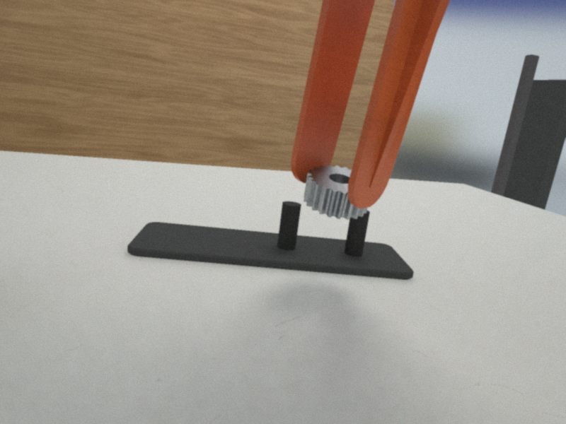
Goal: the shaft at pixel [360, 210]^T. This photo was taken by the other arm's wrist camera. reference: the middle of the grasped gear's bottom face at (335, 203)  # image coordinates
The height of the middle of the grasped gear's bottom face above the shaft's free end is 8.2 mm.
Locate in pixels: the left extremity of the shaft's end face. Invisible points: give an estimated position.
(351, 209)

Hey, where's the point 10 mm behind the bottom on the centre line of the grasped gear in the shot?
(340, 180)

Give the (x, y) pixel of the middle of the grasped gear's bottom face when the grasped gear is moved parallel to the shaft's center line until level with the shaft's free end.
(332, 222)

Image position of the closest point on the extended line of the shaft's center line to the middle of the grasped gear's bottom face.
(363, 193)

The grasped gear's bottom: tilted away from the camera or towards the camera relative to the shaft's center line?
away

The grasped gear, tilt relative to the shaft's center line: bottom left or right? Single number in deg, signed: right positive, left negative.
-4

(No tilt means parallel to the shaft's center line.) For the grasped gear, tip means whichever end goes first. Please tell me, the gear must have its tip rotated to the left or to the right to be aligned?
To the right.

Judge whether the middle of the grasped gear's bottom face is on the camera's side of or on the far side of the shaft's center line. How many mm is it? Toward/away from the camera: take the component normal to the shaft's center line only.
30 mm to the camera's side

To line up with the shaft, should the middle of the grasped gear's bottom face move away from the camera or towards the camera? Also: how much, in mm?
30 mm away
